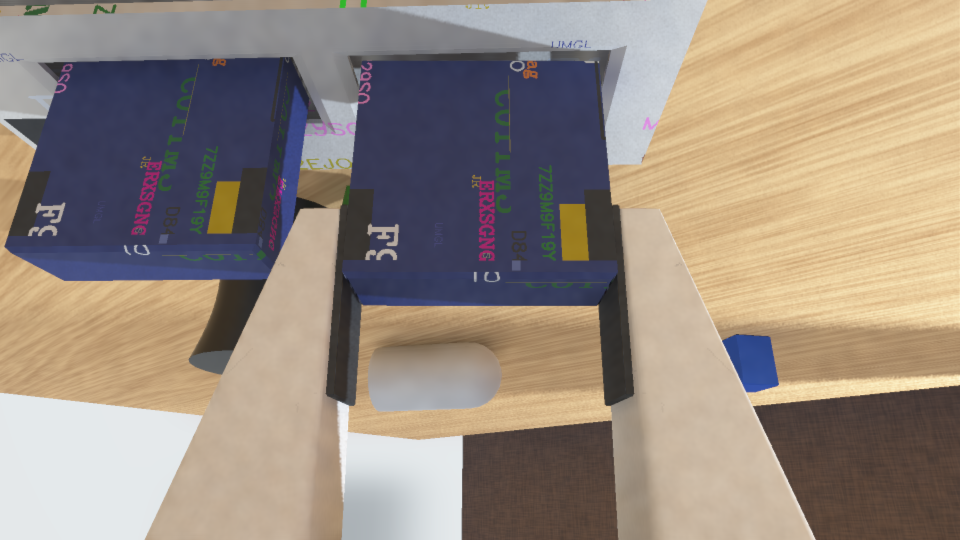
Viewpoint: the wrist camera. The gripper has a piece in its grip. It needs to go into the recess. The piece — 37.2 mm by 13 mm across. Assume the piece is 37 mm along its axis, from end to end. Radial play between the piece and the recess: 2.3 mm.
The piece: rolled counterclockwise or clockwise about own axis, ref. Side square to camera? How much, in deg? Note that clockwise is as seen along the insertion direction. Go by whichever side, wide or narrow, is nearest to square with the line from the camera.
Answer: 0.1 deg counterclockwise
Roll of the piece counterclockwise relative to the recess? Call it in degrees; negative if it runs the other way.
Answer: -1.9
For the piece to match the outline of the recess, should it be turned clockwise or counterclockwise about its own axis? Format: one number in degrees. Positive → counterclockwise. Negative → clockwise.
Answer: 1.9
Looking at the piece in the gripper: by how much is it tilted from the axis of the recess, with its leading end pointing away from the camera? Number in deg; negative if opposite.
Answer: 0.0
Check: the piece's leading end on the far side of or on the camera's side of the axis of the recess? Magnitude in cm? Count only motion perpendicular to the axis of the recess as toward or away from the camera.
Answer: 0.26 cm to the camera's side
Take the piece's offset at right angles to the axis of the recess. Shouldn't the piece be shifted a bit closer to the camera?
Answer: No
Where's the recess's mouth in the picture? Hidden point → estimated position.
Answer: (480, 93)
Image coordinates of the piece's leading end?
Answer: (480, 84)
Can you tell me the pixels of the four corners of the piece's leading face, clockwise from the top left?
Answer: (367, 60), (593, 60), (581, 106), (379, 106)
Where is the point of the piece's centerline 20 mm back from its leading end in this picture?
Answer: (480, 189)
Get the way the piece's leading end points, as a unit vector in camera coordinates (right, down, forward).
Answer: [0.00, -0.93, 0.37]
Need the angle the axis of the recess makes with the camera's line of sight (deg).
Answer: 51.7
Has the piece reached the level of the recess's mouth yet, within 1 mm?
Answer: Yes
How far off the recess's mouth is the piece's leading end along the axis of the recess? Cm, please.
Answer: 0.01 cm
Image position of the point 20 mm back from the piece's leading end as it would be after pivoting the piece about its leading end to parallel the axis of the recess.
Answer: (480, 189)
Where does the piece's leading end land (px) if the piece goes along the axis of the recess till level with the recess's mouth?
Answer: (480, 83)
